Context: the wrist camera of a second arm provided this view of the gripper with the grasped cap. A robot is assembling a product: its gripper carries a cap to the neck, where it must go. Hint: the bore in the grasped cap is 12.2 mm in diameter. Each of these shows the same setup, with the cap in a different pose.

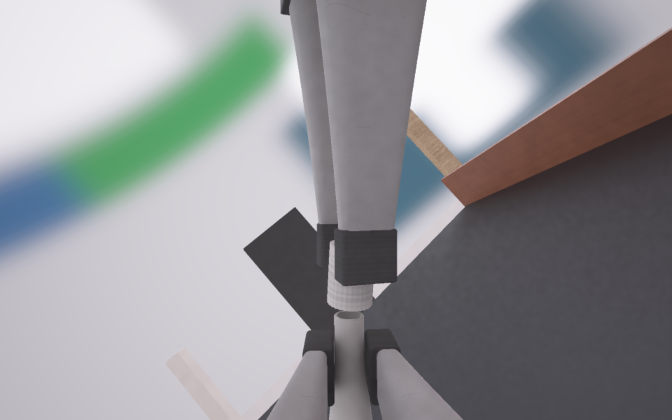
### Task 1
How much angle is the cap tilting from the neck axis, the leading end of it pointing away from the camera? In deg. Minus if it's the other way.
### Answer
5
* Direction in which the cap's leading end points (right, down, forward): [-0.05, 0.99, 0.10]

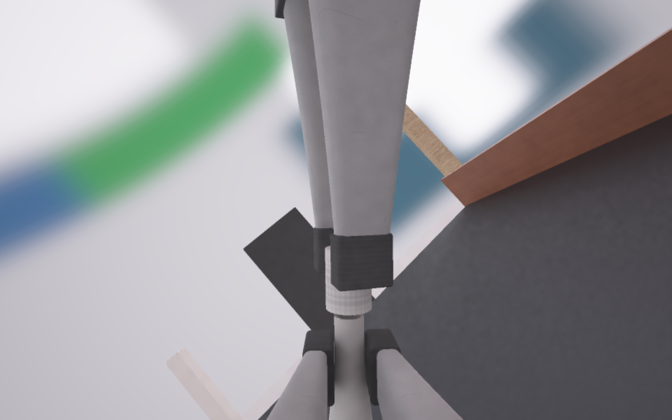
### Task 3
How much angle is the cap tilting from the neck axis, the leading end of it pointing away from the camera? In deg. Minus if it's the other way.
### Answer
0
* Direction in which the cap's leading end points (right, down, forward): [0.02, 1.00, 0.01]

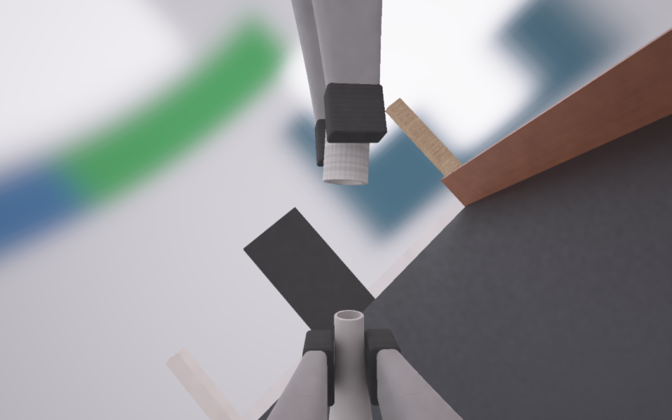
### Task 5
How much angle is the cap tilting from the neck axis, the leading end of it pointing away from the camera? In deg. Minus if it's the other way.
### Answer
-4
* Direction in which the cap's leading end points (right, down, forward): [-0.06, 1.00, -0.06]

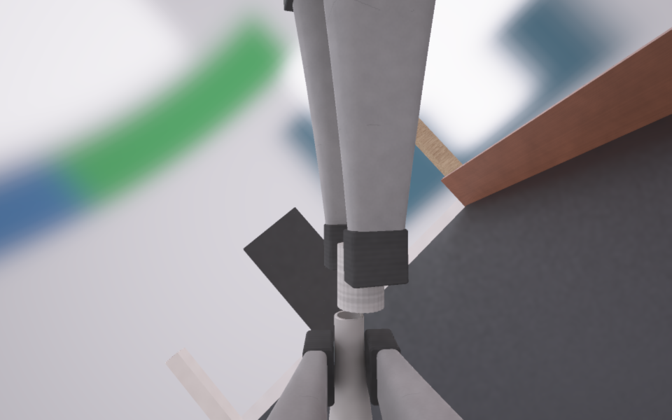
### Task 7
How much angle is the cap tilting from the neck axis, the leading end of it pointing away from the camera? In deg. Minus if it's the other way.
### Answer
-1
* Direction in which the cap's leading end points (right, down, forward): [0.00, 1.00, -0.01]

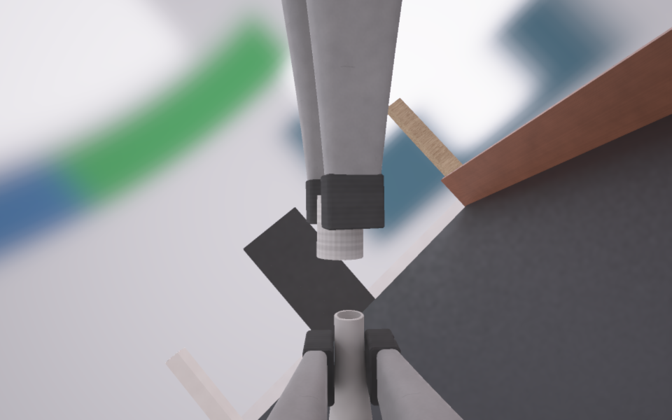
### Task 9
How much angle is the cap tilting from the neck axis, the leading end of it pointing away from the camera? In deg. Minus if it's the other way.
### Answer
-2
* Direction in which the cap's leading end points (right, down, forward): [-0.01, 1.00, -0.02]

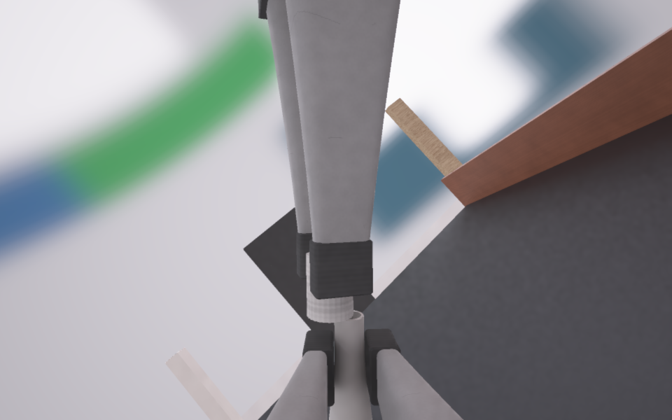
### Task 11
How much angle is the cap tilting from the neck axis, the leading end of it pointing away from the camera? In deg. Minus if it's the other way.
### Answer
0
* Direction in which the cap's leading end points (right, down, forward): [0.01, 1.00, 0.01]

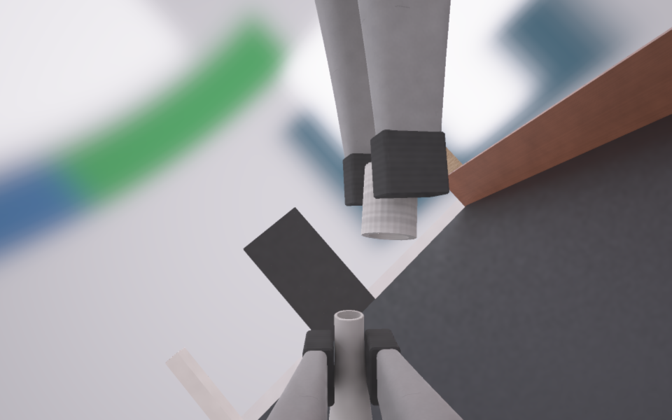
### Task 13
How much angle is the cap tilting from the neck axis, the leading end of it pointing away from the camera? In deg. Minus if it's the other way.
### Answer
-14
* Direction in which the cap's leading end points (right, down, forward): [-0.08, 0.97, -0.22]

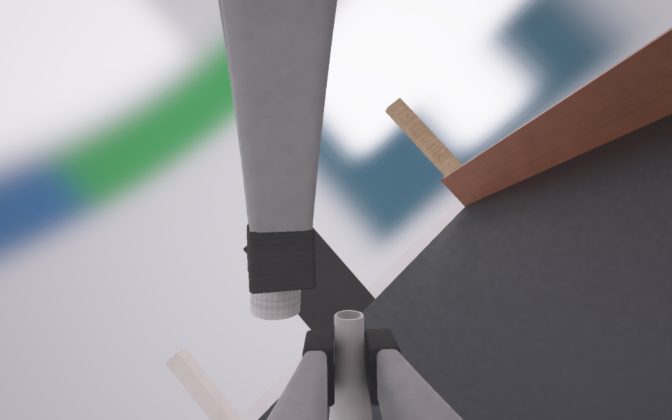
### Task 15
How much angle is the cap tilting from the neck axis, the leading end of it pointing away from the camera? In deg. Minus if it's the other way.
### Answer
4
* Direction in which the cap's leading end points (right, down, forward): [-0.04, 1.00, 0.07]
